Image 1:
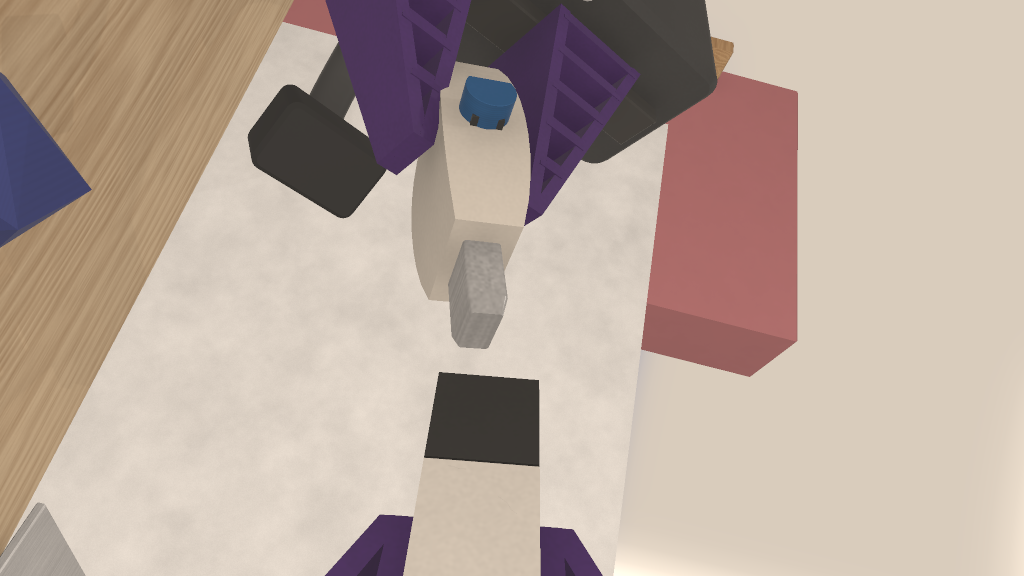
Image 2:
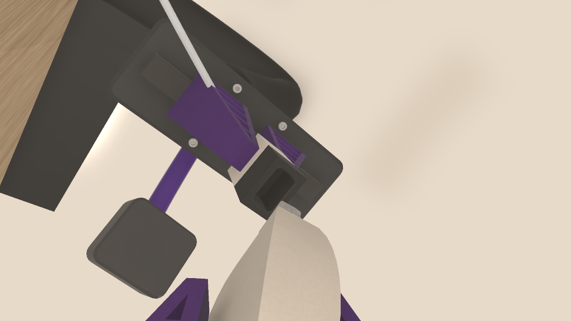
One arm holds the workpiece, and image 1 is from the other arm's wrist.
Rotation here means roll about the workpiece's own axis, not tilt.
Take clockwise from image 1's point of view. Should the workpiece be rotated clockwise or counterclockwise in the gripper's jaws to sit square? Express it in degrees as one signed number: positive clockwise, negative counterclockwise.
26
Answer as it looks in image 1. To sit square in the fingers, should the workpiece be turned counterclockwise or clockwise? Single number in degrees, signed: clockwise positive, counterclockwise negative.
26
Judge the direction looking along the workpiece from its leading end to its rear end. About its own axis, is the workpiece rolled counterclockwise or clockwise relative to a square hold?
counterclockwise
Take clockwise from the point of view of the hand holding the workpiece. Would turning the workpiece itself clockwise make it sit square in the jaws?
no
